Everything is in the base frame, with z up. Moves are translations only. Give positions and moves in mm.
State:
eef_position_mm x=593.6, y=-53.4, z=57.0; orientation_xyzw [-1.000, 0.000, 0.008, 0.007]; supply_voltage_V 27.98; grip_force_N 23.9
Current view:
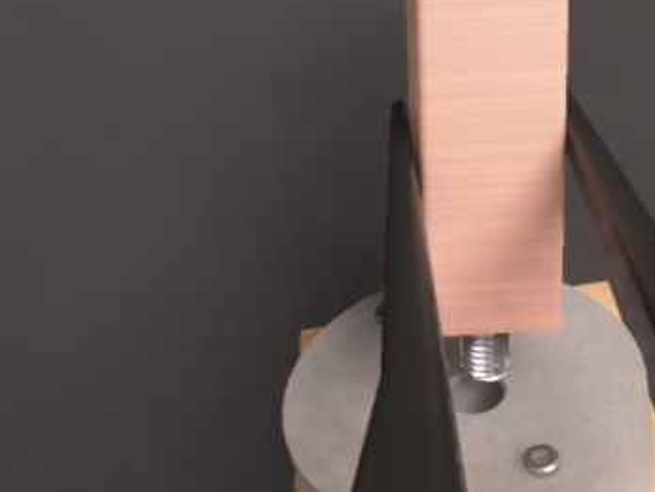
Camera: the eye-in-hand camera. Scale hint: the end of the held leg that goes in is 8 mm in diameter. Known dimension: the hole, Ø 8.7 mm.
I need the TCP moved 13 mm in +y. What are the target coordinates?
x=593.6, y=-40.4, z=57.0

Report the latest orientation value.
[-1.000, 0.000, 0.008, 0.007]
